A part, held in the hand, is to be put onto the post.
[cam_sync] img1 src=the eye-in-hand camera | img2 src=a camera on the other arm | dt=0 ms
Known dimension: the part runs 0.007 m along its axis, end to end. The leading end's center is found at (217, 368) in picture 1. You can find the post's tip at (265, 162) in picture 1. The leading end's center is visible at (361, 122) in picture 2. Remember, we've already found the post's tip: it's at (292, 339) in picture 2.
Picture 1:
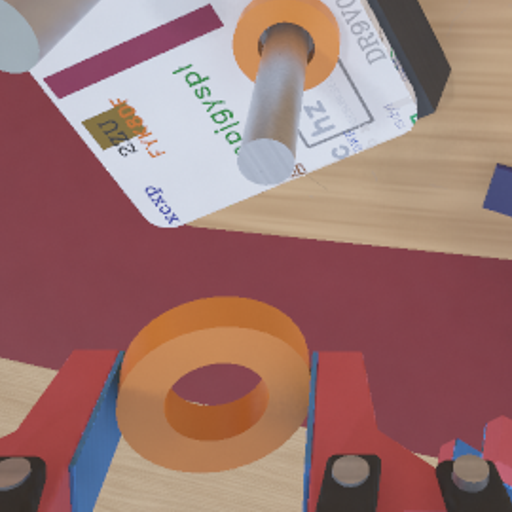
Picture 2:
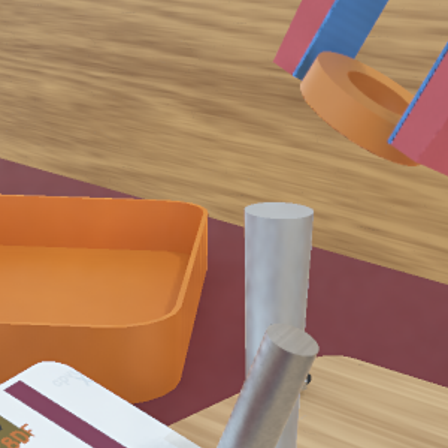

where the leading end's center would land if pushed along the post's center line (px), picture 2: (272, 333)
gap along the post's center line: 49.8 mm
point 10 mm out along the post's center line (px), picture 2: (309, 299)
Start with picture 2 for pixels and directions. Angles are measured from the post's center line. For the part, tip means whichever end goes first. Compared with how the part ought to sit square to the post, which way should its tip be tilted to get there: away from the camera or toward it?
Toward it
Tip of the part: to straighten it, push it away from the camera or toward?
Toward
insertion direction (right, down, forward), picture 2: [-0.34, 0.87, 0.35]
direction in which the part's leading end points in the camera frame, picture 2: [-0.49, 0.78, 0.39]
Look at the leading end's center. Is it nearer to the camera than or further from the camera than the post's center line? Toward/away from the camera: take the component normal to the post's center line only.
nearer
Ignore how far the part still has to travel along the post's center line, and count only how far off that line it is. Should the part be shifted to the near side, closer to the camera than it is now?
No
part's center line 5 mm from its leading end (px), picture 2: (375, 101)
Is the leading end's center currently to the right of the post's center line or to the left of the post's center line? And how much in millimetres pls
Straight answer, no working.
left, 4.4 mm
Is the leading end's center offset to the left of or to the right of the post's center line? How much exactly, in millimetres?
left, 4.4 mm
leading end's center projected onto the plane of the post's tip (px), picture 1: (254, 177)
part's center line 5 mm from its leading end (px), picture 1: (217, 393)
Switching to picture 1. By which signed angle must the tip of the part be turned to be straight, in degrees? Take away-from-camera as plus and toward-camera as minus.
-6°
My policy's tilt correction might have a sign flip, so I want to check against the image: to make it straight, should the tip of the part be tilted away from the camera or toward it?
The tip should be tilted toward the camera.
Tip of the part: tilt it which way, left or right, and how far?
8° to the right
